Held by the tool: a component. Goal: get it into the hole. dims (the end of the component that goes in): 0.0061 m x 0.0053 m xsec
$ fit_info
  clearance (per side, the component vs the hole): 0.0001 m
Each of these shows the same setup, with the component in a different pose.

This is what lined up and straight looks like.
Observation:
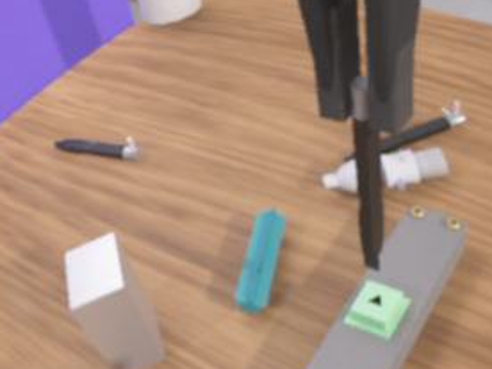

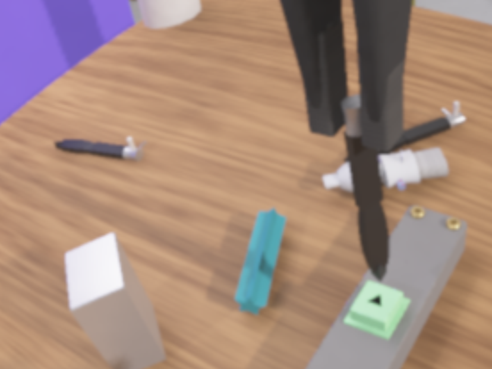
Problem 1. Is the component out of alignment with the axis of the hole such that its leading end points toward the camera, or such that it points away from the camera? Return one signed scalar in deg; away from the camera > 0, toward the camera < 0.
-2
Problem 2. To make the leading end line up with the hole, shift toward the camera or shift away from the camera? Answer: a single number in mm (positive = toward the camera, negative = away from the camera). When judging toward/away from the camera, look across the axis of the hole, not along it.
3.0
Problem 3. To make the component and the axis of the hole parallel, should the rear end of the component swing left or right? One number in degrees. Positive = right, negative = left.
3
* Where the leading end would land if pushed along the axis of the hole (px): (380, 294)

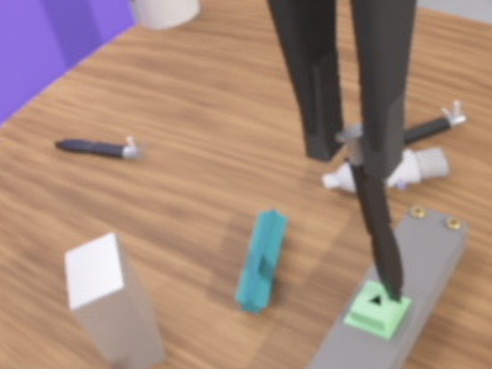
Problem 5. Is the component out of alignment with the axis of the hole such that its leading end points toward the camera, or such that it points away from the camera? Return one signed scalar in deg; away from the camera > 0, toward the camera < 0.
-5
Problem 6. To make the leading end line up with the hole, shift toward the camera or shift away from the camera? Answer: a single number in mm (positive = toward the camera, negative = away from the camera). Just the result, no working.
-1.4
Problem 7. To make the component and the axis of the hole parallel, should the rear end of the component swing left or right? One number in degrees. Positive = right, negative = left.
9
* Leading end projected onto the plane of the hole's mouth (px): (397, 302)

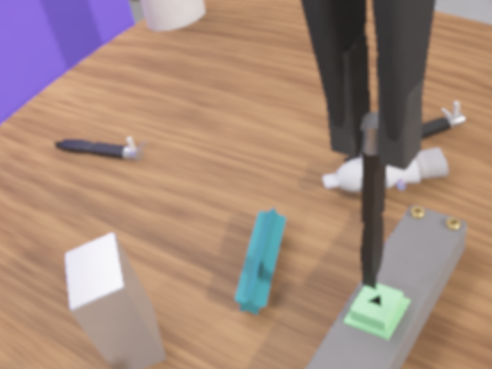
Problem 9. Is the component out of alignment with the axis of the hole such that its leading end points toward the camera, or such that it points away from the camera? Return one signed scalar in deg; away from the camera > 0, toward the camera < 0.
2
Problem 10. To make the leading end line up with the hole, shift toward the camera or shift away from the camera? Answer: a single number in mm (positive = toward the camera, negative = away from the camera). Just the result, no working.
1.1
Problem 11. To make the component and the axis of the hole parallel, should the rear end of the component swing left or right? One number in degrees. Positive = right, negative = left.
-3
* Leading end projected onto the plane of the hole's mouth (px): (372, 298)

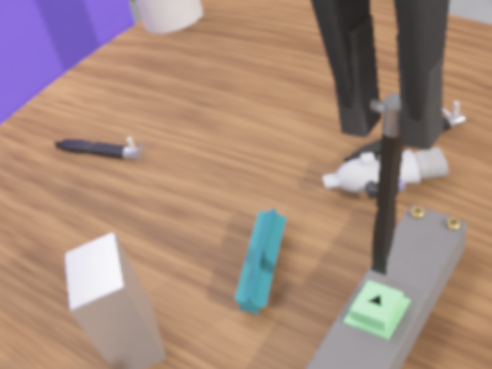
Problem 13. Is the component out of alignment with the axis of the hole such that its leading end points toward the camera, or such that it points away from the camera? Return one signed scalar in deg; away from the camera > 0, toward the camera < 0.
2
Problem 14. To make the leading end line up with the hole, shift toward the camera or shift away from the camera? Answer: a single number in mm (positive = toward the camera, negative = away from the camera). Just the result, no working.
4.0
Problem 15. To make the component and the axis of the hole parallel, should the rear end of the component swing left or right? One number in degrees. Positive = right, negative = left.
-5
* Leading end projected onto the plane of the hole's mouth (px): (381, 291)

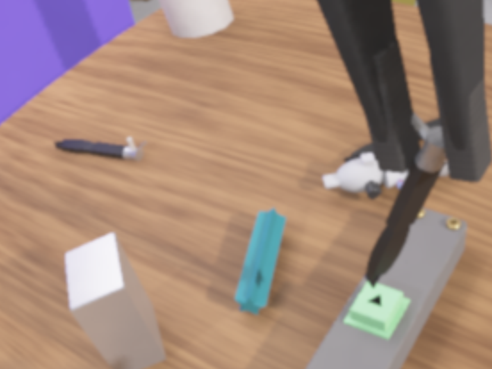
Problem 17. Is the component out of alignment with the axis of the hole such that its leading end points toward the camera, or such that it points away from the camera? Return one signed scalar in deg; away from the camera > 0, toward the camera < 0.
10
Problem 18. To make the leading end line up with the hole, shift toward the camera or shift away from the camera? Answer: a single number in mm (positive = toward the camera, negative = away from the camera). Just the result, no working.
-3.9
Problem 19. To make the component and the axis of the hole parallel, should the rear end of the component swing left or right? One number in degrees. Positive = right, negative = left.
-15
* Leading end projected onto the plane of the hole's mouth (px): (374, 308)

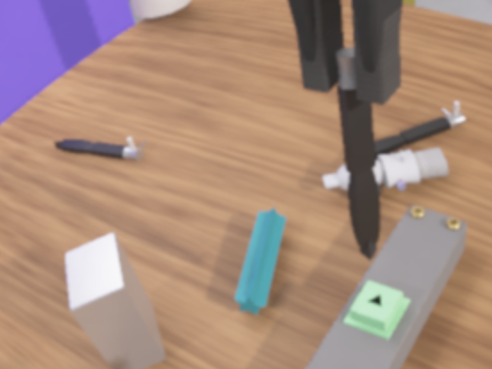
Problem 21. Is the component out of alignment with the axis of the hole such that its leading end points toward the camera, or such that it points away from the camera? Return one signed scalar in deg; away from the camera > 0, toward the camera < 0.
-6
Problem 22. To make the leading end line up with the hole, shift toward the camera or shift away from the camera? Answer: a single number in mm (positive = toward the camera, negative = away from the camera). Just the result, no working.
-0.3
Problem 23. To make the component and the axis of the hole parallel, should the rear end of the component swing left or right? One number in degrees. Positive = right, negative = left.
1
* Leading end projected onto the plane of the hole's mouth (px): (372, 301)
